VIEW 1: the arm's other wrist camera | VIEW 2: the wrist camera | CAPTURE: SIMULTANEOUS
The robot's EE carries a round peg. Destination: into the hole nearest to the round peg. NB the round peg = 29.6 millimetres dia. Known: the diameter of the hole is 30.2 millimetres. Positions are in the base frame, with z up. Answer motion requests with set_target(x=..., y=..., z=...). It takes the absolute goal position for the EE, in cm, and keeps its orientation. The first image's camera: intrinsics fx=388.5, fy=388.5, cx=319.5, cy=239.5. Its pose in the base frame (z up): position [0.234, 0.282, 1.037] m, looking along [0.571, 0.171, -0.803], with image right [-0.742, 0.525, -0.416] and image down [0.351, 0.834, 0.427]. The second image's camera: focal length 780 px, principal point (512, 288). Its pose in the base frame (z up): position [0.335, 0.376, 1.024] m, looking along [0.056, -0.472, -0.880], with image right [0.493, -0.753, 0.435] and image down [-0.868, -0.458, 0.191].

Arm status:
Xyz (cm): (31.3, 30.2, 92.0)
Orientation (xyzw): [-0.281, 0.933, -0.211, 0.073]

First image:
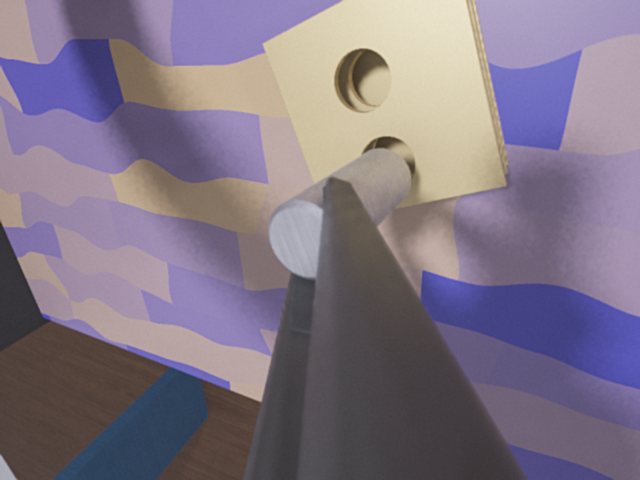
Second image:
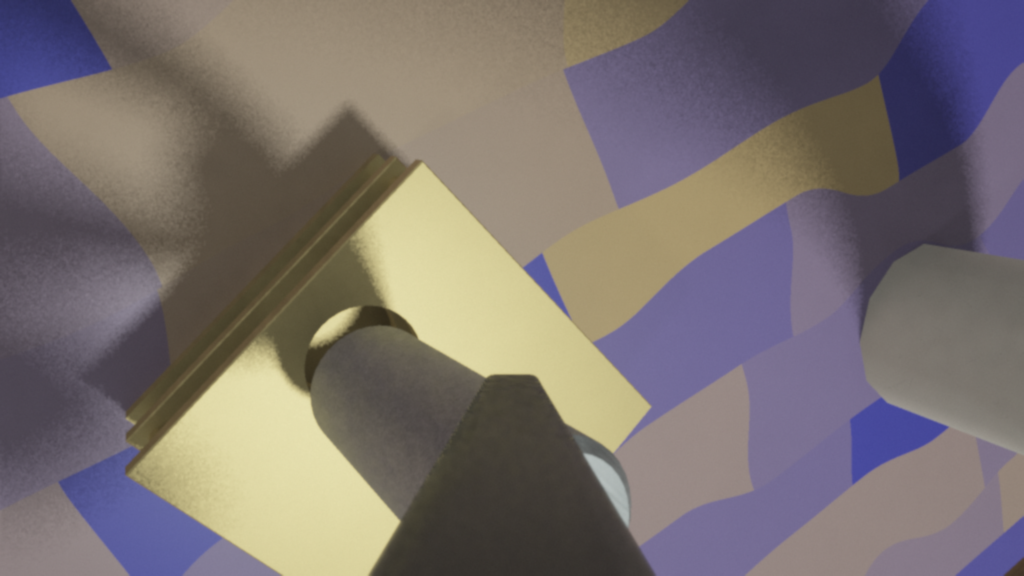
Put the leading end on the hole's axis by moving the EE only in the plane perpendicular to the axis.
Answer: set_target(x=31.5, y=29.9, z=92.0)

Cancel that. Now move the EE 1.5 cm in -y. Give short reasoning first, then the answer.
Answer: Now at (31.3, 30.2, 92.0)
Move by (0.0, -1.5, 0.0)
x: 31.3 + 0.0 = 31.3
y: 30.2 - 1.5 = 28.7
z: 92.0 + 0.0 = 92.0
So: set_target(x=31.3, y=28.7, z=92.0)
